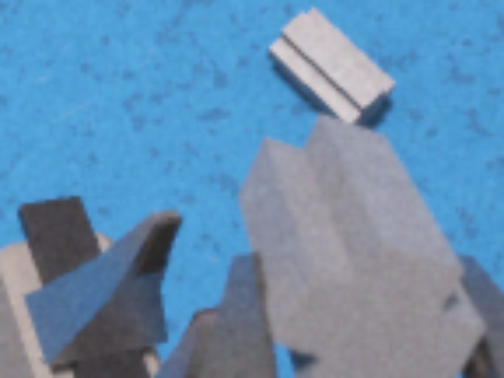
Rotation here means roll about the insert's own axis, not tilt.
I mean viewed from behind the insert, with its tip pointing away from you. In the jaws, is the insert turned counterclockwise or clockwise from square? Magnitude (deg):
Clockwise, 19.2°

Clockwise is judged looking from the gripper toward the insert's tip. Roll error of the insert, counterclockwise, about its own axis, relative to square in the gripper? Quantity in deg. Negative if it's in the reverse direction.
-19.2

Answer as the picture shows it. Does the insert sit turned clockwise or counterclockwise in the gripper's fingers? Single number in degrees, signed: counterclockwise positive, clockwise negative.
-19.2

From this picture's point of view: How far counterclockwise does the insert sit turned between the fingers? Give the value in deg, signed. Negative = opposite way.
-19.2
